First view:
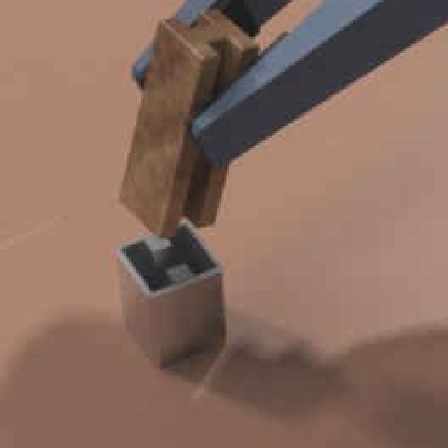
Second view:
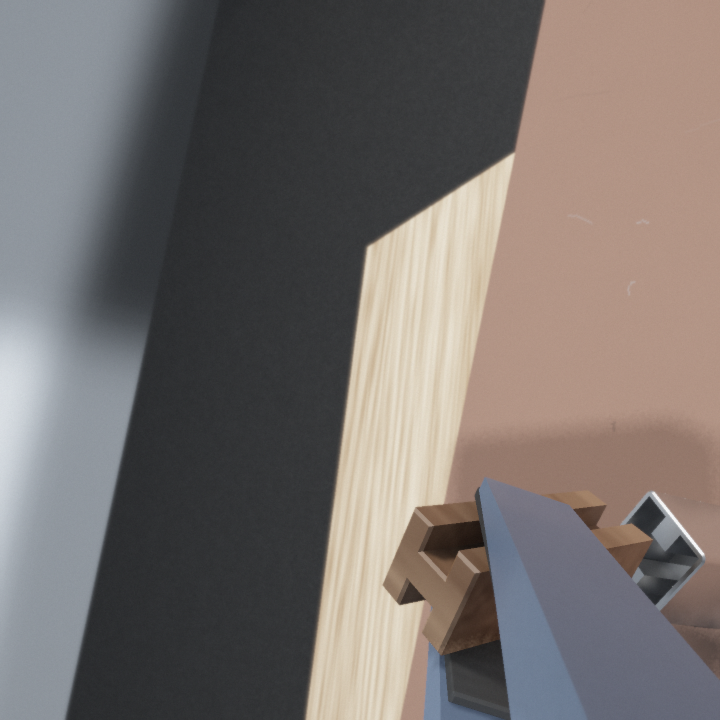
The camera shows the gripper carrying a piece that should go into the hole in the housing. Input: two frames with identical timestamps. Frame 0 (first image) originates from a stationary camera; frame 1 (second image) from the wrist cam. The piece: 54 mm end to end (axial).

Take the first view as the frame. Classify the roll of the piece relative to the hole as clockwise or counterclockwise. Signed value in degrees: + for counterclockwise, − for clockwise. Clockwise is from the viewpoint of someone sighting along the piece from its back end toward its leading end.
10
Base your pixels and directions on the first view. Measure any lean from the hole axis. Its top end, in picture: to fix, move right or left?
left
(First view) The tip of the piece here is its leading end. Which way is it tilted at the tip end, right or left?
left
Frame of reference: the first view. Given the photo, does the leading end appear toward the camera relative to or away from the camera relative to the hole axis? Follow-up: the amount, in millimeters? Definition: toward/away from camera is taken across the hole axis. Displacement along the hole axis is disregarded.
0 mm
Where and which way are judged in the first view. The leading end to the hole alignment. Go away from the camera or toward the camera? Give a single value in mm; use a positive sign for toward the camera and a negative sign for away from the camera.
0
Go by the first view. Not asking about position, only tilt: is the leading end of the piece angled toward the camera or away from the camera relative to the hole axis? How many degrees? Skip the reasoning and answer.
toward, 5 deg
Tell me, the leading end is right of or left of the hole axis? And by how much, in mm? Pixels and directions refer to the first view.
0 mm
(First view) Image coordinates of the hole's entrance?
x=168, y=257
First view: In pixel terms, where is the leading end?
x=166, y=214
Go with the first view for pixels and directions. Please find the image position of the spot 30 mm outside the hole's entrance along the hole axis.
x=161, y=169
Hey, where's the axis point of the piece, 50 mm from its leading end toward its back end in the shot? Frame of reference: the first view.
x=206, y=47
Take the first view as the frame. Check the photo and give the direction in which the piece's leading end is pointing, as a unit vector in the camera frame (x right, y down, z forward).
[-0.23, 0.75, 0.63]
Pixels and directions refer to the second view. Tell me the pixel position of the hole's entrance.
x=647, y=554
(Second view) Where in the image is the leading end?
x=603, y=546
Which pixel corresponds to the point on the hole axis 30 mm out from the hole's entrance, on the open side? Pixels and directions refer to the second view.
x=548, y=537
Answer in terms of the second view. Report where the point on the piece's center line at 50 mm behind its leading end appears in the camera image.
x=442, y=576
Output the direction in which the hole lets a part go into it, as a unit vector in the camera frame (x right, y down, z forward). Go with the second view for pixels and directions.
[0.87, 0.24, 0.43]
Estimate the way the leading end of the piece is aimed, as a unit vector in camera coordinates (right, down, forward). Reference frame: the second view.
[0.78, 0.06, 0.63]
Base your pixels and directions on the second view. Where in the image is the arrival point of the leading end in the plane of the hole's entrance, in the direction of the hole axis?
x=649, y=554
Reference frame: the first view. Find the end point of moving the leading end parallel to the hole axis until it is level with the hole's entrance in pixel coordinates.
x=169, y=256
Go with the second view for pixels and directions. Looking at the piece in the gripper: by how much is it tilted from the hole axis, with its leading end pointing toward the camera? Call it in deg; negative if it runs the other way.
-12
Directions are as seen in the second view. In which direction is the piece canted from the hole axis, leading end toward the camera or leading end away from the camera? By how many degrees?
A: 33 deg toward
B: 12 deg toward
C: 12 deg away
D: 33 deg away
C
